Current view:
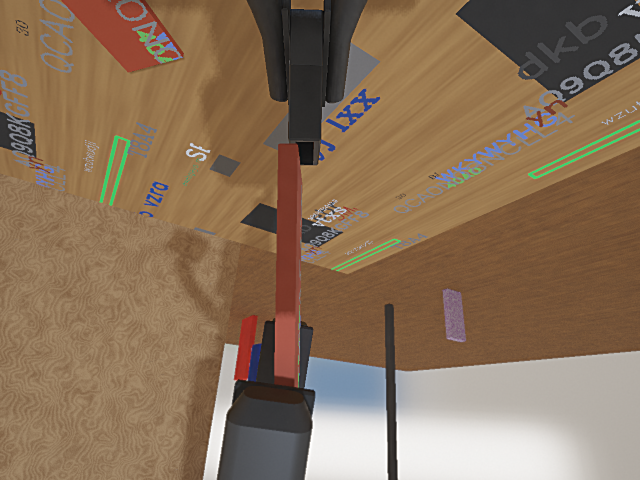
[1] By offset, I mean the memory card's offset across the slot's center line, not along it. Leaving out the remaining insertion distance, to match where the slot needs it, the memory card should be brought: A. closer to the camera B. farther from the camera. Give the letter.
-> B

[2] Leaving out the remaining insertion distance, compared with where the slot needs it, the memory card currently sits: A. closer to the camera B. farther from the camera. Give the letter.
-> A

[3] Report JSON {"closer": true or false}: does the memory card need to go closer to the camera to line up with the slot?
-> {"closer": false}

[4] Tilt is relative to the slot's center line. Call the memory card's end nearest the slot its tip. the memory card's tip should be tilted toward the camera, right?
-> yes

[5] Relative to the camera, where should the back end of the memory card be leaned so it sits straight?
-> Away from the camera

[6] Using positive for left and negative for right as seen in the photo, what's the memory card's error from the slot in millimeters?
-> +2.1 mm
